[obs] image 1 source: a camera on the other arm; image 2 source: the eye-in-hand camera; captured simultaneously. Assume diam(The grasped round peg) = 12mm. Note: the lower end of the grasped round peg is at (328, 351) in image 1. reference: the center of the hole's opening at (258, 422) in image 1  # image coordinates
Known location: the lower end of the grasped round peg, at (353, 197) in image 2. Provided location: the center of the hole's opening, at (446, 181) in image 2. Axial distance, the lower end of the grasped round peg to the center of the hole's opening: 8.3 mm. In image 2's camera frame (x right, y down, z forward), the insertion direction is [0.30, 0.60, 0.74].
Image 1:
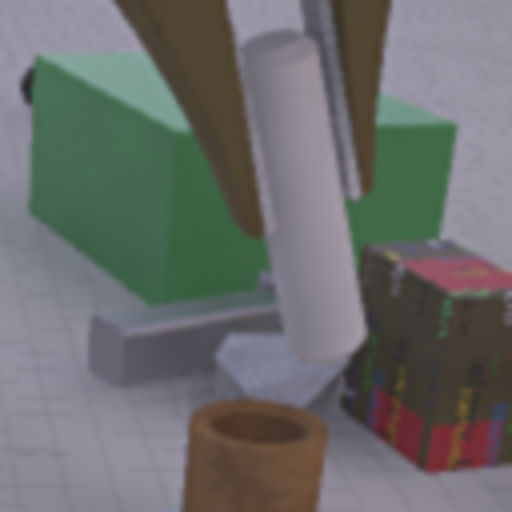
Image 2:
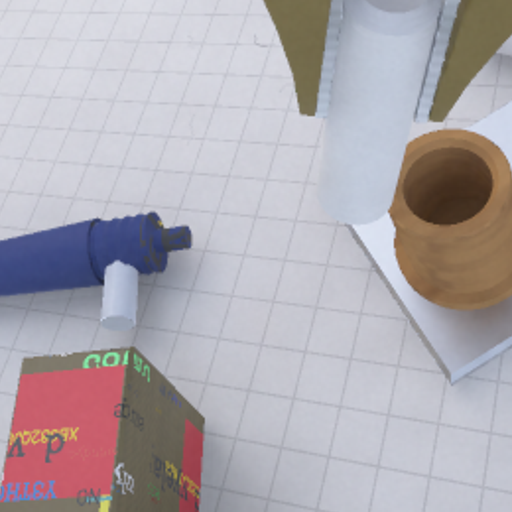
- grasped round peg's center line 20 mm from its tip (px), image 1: (306, 229)
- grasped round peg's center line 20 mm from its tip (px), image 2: (367, 122)
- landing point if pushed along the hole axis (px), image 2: (365, 223)
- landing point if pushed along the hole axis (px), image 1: (321, 402)

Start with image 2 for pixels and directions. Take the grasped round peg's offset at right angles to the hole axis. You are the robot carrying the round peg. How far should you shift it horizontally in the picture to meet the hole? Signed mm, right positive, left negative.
+14.5 mm

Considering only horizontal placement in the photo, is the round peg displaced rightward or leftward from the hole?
It's displaced leftward.

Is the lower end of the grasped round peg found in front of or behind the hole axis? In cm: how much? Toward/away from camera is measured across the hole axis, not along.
in front, 0.19 cm

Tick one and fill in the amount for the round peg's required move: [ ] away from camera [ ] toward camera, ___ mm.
Away from camera, 1.9 mm

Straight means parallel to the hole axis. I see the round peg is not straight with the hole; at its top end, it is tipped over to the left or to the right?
It is tipped to the right.

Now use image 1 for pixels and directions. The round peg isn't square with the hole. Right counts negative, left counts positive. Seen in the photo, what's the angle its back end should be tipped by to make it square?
-16°

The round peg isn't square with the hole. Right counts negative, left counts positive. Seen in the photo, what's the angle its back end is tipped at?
16°
